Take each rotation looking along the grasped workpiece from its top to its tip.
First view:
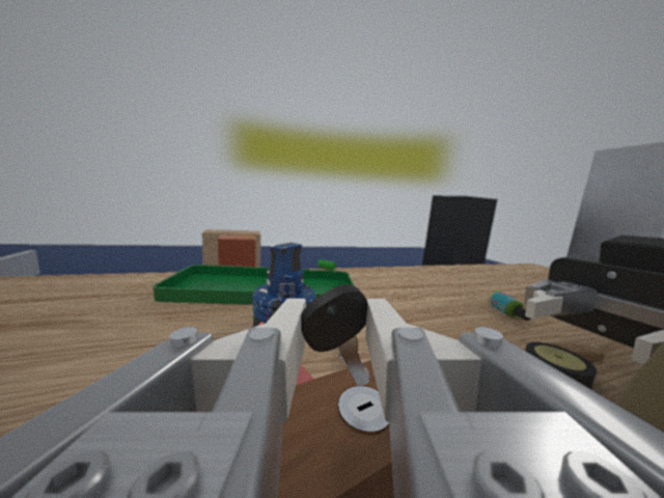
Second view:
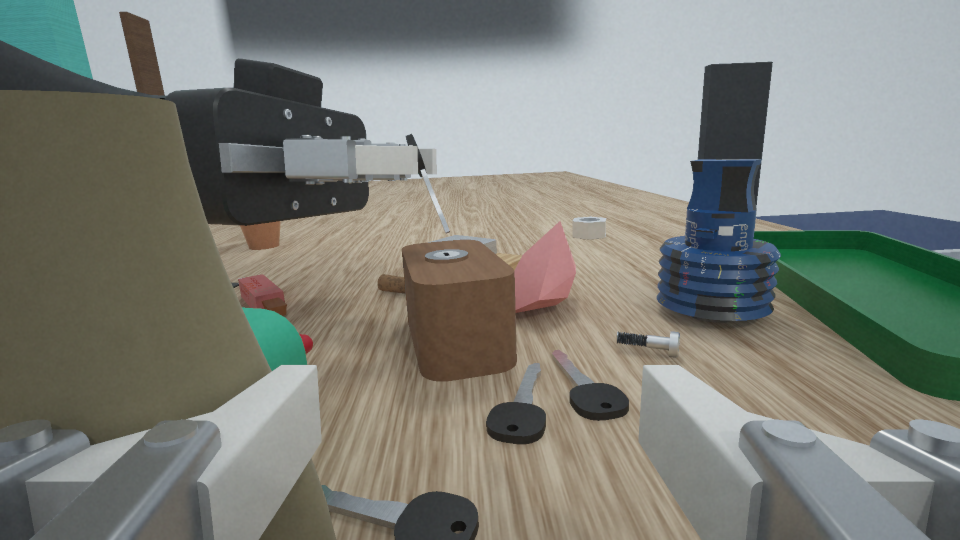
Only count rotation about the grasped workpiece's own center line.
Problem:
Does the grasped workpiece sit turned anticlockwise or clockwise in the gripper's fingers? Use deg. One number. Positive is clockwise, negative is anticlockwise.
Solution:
-28

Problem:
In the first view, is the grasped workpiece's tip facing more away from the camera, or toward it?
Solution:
away

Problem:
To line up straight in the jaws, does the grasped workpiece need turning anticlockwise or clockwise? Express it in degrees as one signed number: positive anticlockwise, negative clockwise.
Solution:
-28
